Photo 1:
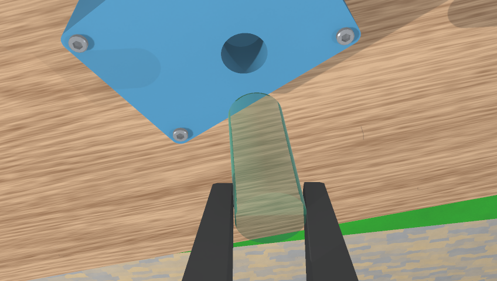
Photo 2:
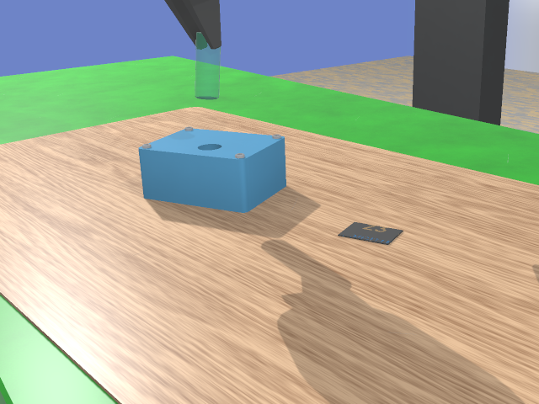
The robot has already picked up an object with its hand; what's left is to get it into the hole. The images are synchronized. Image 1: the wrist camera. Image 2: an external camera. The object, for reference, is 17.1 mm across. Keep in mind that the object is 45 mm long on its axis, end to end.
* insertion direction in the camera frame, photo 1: [-0.07, -0.68, 0.73]
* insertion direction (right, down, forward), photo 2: [0.04, 0.94, 0.34]
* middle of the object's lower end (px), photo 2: [206, 97]
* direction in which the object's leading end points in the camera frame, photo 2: [-0.05, 0.96, 0.29]
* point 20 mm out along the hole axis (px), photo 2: [207, 120]
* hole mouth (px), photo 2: [209, 147]

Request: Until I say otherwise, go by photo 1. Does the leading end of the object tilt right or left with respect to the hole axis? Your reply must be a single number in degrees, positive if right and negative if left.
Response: -0.8
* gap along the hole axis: 36 mm
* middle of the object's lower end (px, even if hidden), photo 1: [255, 114]

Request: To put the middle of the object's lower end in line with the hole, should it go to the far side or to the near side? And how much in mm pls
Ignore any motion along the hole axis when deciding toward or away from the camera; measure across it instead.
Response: 0 mm
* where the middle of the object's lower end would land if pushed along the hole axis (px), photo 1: [247, 53]
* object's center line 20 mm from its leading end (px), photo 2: [207, 69]

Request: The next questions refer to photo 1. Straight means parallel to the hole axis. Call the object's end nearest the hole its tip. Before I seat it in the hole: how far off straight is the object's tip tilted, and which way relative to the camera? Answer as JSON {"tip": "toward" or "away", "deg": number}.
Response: {"tip": "away", "deg": 5.9}
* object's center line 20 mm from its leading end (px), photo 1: [261, 153]
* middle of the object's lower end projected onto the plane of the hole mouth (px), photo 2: [210, 147]
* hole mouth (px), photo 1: [244, 54]
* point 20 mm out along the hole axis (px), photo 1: [248, 85]
